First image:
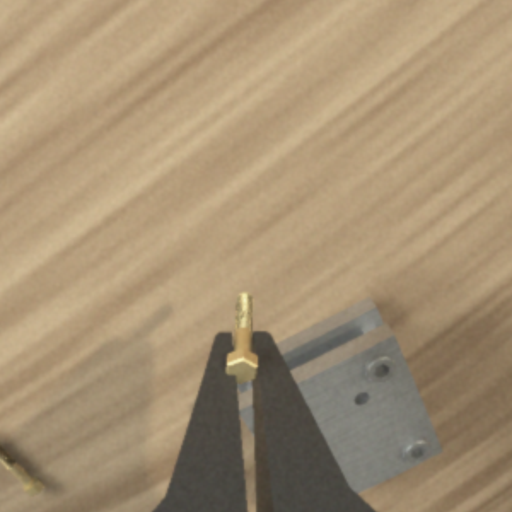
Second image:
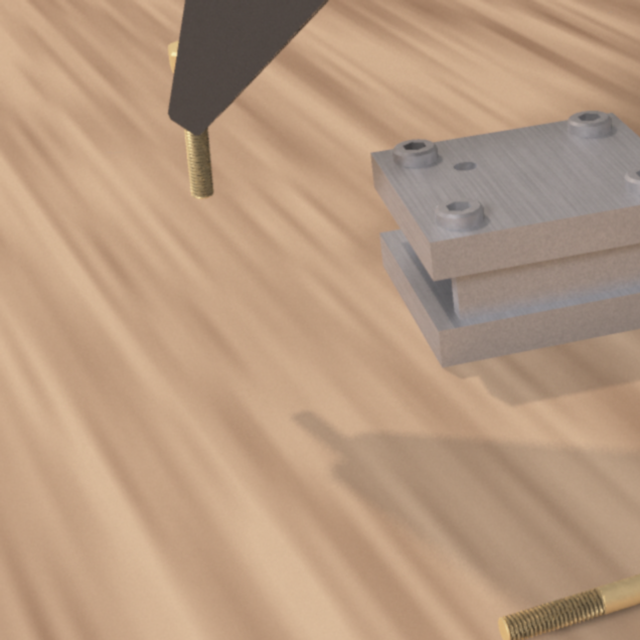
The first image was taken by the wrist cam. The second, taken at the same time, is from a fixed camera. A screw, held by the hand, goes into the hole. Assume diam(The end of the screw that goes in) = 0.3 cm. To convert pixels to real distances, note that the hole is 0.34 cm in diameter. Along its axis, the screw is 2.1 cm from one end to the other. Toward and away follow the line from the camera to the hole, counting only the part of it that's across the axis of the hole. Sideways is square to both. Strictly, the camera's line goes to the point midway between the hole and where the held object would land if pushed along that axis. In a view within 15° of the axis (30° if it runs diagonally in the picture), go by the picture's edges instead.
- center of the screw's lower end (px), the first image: (245, 298)
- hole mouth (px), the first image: (362, 398)
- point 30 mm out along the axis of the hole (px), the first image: (405, 490)
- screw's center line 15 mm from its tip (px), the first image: (242, 349)
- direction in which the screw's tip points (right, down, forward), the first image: [0.14, -0.33, 0.93]
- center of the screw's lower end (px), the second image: (202, 193)
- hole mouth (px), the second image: (465, 166)
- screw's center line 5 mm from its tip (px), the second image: (199, 159)
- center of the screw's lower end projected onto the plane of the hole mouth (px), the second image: (210, 240)
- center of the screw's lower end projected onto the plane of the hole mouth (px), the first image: (240, 283)

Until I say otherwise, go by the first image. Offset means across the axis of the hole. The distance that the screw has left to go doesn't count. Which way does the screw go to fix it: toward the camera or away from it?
Away from the camera, 36.8 mm.

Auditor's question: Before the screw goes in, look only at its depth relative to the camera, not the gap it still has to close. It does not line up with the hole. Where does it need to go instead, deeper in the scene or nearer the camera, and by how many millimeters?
Deeper in the scene, 36.8 mm

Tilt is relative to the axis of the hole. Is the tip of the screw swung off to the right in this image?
Yes.

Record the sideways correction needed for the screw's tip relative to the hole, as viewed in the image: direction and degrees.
Left, 10°

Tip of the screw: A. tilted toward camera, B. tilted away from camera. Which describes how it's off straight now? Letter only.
A

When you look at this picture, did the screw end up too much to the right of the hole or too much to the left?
left

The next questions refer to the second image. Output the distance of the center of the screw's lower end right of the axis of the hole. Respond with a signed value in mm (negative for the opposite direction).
-35.6

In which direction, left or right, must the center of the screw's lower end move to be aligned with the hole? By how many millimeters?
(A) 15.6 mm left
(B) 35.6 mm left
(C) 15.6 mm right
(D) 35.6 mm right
D
